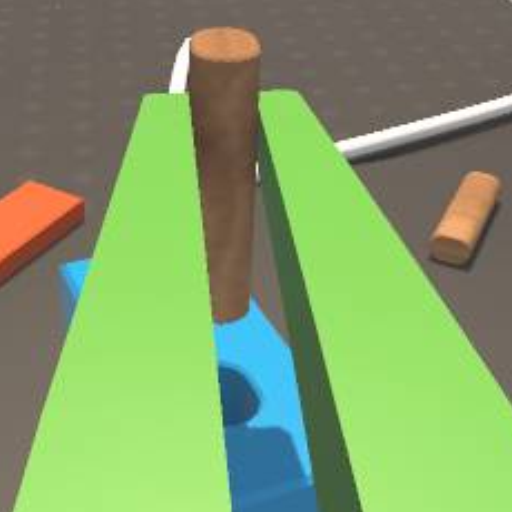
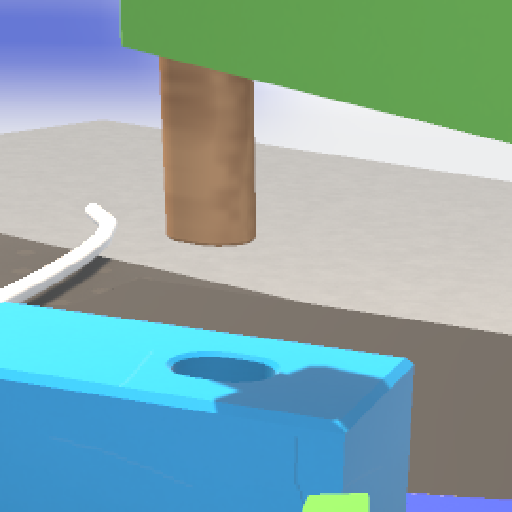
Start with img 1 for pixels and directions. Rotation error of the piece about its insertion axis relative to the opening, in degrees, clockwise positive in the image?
+19
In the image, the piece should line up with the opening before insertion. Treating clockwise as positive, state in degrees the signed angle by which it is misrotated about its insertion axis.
+19°
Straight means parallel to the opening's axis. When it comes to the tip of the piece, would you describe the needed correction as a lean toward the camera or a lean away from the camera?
Away
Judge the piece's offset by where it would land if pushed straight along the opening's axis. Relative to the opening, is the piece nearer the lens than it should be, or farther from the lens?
Farther
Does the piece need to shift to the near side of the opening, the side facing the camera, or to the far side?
near
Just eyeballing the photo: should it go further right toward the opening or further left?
It should go further right.
